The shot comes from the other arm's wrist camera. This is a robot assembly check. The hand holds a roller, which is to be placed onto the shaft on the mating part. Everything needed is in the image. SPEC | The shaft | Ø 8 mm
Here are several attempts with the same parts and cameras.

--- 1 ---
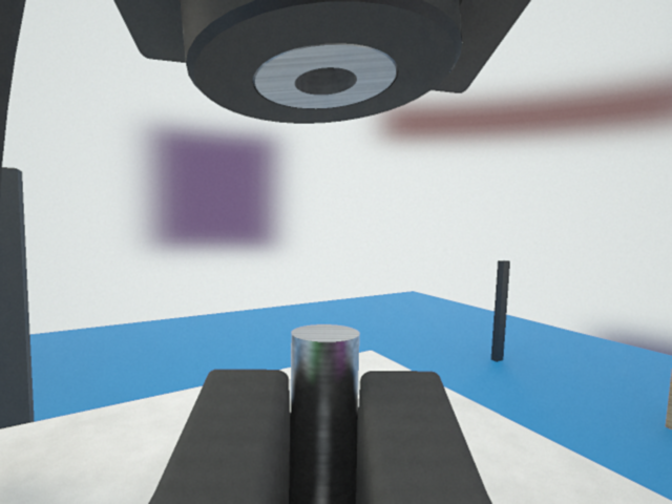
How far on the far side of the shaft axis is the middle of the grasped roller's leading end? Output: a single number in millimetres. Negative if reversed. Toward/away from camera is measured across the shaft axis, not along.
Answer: 7
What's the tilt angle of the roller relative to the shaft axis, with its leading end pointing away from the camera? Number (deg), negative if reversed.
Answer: -1
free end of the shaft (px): (325, 332)

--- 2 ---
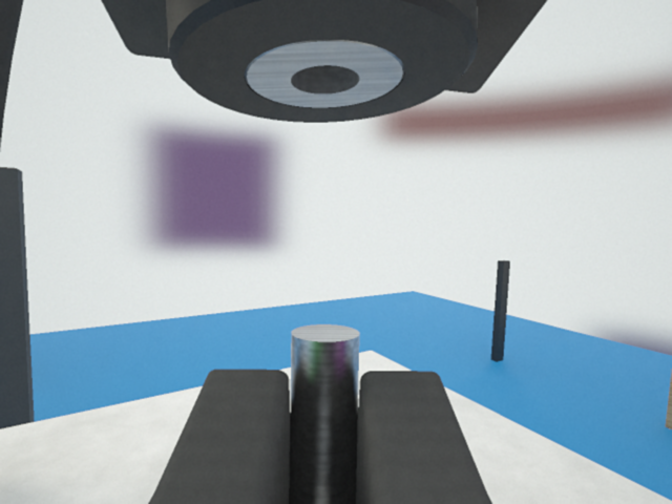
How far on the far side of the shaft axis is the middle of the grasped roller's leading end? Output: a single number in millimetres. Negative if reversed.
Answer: 2
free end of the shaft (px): (325, 332)

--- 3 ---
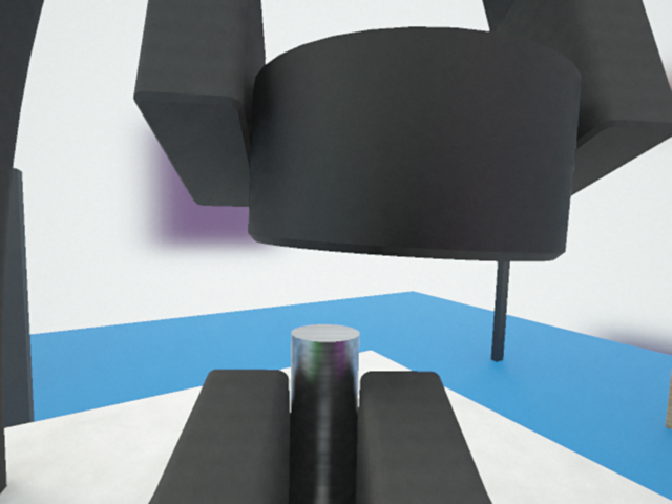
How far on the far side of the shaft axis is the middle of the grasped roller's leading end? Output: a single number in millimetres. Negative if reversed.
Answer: 1
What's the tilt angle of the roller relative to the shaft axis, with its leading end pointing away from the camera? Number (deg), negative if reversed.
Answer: 1
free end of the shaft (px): (325, 332)

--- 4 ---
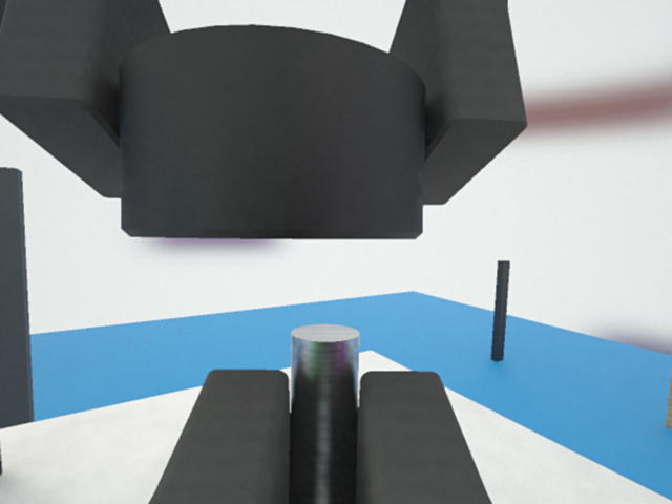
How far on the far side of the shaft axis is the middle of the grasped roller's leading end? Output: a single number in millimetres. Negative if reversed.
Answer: 3
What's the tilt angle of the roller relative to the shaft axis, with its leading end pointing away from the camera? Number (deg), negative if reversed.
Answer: 0
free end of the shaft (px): (325, 332)

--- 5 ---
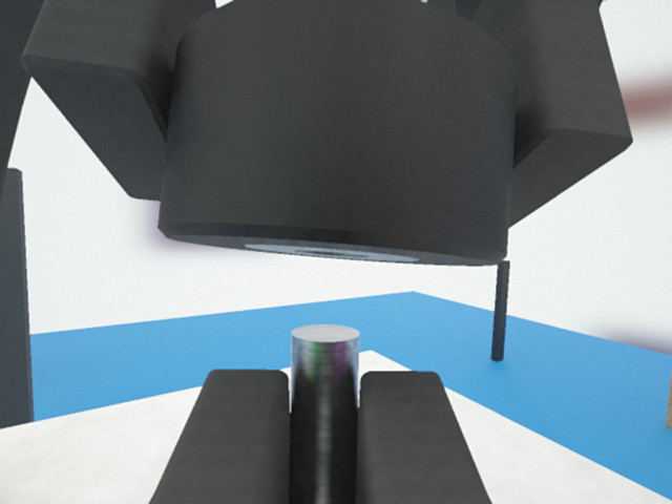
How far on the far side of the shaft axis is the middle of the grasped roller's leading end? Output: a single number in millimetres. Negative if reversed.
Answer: -3
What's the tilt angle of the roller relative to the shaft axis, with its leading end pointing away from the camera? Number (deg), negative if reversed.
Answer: -5
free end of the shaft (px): (325, 332)

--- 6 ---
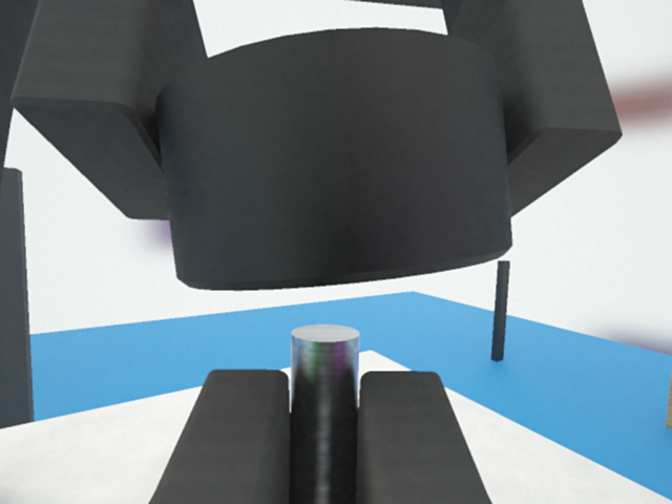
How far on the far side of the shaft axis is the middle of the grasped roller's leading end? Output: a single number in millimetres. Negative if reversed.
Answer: -2
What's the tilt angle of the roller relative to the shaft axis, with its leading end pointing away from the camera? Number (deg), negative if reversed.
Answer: 1
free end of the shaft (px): (325, 332)

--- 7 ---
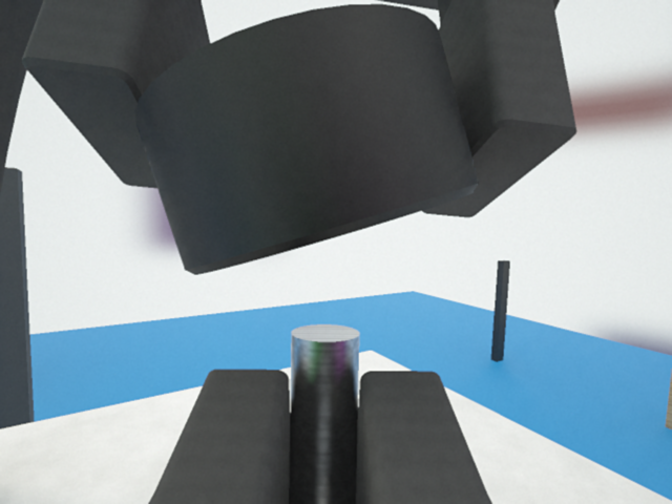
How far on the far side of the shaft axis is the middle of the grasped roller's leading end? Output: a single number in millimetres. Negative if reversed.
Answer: 2
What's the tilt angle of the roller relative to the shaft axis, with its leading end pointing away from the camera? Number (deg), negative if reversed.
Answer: 2
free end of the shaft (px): (325, 332)

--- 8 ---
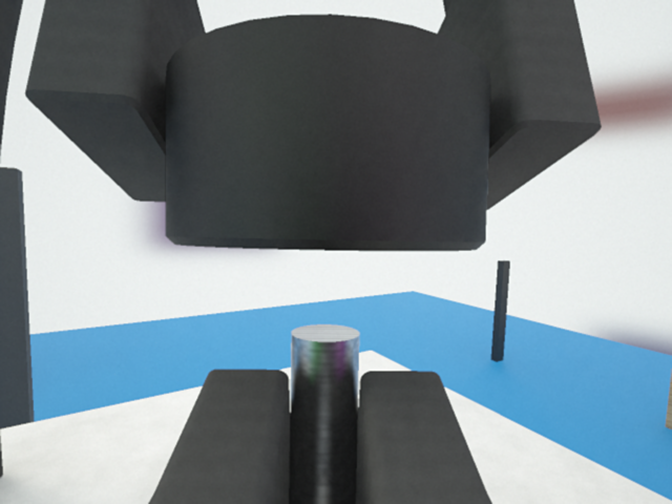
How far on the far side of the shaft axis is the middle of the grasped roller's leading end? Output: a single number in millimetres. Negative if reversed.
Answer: 0
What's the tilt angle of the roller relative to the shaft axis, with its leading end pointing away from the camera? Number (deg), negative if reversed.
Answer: 0
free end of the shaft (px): (325, 332)
